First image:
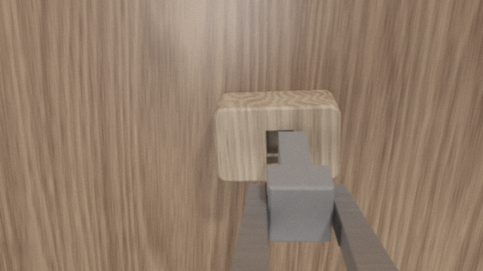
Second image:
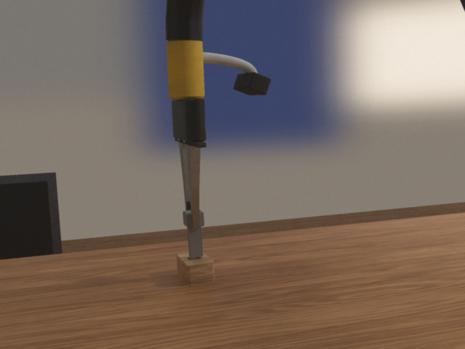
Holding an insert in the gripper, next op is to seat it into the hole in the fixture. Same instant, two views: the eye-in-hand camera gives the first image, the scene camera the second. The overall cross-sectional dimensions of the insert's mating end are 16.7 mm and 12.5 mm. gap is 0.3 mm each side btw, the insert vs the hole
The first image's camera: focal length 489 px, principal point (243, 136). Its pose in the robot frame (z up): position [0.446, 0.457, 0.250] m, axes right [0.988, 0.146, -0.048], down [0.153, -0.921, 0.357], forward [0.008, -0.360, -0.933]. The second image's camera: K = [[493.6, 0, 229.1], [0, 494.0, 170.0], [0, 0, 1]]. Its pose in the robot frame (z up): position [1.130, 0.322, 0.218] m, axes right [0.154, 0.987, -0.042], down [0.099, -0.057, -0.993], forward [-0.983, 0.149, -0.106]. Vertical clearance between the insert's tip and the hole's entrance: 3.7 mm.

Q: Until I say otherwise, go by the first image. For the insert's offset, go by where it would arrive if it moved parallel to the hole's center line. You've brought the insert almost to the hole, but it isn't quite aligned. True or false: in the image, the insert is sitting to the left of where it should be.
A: False

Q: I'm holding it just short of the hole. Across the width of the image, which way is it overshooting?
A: To the right.
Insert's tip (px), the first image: (291, 147)
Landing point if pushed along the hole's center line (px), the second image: (196, 258)
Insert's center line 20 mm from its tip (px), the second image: (195, 241)
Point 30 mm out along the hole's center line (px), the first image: (281, 173)
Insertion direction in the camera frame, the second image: [0.04, 0.99, 0.11]

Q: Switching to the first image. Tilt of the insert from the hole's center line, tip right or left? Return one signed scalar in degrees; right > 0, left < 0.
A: 0
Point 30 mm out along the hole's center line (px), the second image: (193, 236)

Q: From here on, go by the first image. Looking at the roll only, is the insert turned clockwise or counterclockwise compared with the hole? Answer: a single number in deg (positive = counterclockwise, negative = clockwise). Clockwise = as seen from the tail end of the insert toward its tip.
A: -2
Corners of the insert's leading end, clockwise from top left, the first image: (278, 131), (305, 131), (303, 163), (278, 163)
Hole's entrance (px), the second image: (194, 257)
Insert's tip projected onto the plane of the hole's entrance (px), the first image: (291, 144)

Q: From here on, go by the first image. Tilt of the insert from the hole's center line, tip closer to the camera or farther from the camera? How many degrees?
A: 1° closer

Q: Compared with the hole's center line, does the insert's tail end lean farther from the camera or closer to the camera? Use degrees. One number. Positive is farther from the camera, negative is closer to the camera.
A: +1

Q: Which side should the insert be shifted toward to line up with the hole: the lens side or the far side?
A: the far side

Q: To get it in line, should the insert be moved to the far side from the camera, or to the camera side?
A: To the far side from the camera, 0.8 mm.
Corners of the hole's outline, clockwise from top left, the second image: (186, 257), (198, 255), (201, 258), (189, 259)
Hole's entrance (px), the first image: (279, 147)
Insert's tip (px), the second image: (196, 256)

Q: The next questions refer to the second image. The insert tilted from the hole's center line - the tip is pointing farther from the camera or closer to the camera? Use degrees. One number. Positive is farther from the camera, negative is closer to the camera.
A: +1
